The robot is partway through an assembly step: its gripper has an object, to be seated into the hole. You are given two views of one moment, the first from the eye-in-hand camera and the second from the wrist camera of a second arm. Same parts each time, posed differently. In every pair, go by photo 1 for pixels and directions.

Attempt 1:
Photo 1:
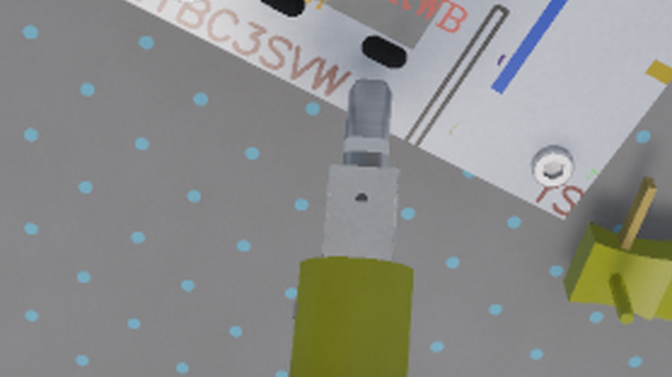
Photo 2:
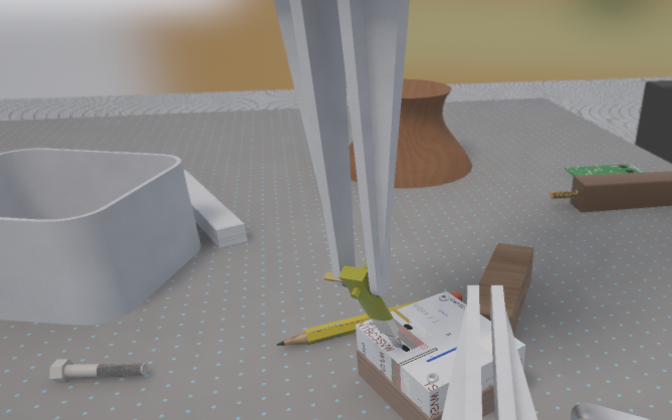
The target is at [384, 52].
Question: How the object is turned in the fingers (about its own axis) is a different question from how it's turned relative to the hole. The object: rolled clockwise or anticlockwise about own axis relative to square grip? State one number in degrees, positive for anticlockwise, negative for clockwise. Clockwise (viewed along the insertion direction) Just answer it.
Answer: +1

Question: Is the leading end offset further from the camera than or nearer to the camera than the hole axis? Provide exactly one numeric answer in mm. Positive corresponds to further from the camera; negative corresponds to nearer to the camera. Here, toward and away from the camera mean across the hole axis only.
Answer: +2
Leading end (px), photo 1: [371, 83]
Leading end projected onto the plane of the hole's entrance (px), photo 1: [370, 73]

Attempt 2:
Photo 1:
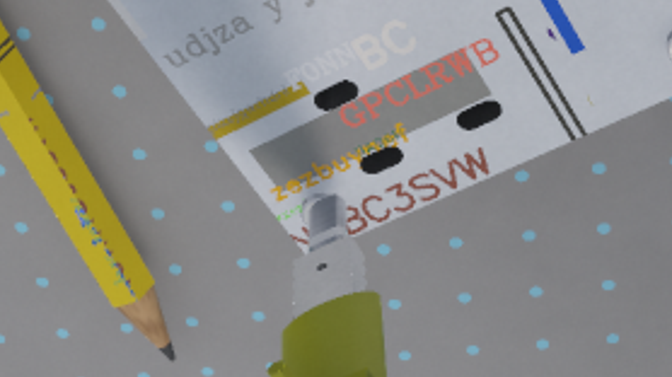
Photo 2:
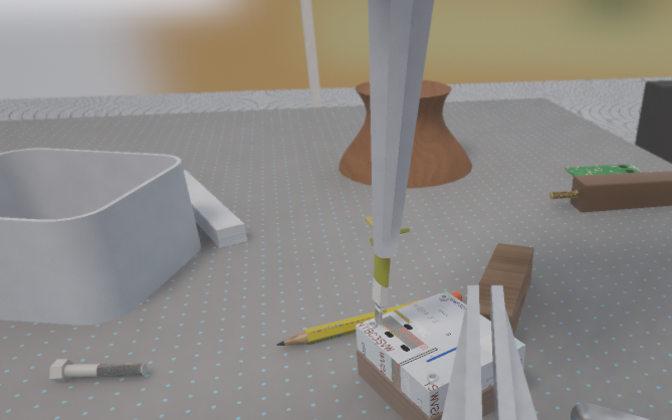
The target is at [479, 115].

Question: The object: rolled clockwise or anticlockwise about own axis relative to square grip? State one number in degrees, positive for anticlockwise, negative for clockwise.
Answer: +29

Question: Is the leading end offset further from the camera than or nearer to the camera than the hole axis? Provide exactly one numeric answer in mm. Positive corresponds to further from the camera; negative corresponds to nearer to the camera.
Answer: +12
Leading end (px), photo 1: [326, 202]
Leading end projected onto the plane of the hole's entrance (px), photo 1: [328, 190]

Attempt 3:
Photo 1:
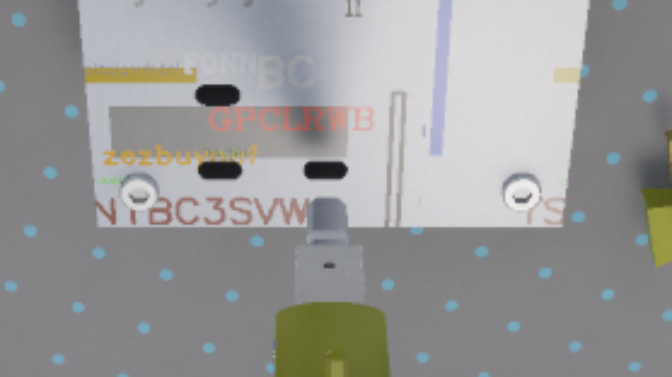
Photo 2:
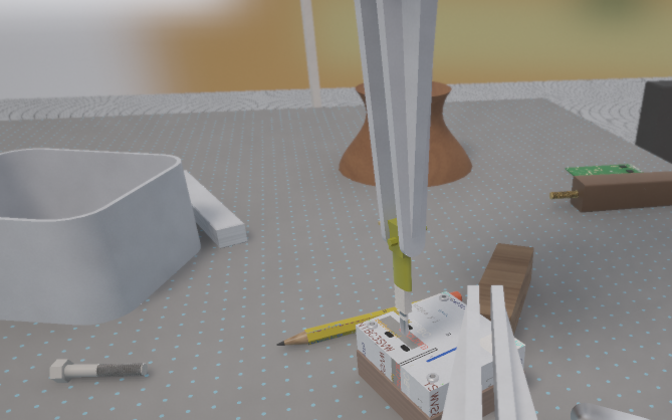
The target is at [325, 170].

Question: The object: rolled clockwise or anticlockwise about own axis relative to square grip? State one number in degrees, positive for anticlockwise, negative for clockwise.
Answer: 0

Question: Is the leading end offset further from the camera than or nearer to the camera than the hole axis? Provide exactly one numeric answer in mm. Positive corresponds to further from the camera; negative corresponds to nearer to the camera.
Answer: 0
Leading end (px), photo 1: [326, 202]
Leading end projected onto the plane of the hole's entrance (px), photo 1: [325, 170]
